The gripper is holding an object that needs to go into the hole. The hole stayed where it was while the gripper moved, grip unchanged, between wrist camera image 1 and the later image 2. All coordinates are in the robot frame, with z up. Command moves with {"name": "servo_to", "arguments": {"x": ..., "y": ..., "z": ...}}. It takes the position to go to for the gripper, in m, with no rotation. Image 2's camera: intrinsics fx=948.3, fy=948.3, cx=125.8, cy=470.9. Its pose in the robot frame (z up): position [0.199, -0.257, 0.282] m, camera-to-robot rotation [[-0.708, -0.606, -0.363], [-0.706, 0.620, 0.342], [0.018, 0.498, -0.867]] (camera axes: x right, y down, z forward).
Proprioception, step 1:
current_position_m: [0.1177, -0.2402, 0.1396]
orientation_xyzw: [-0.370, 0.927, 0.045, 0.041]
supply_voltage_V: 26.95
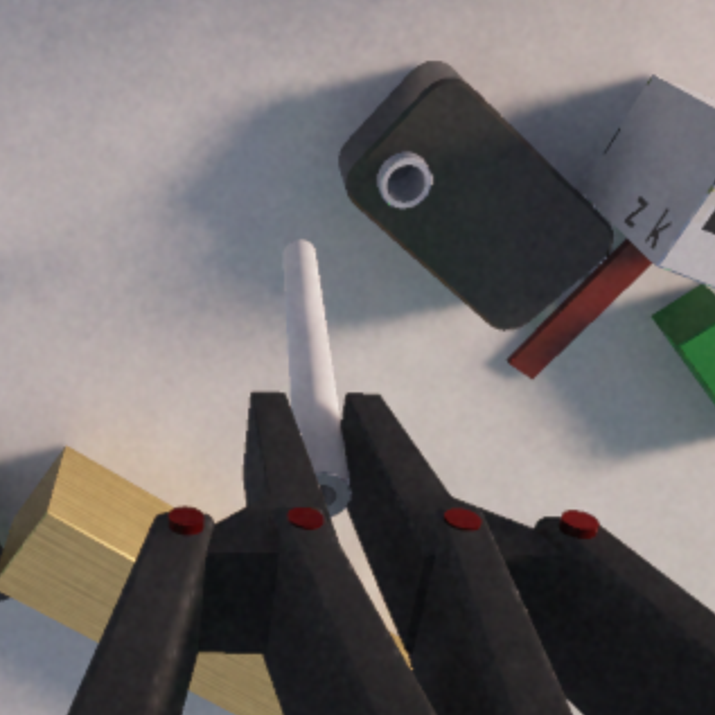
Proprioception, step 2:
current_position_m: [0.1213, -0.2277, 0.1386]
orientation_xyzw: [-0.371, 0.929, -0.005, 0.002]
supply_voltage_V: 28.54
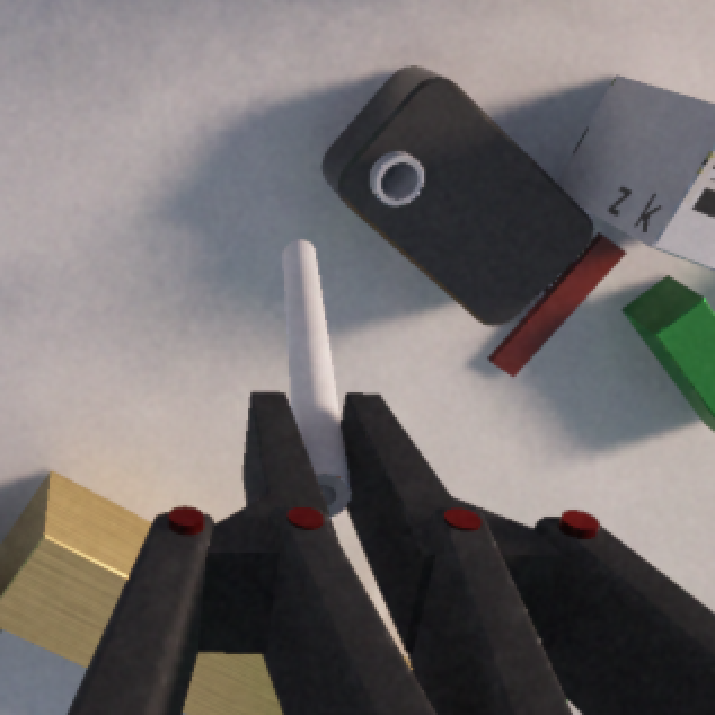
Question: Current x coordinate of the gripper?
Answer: 0.1213
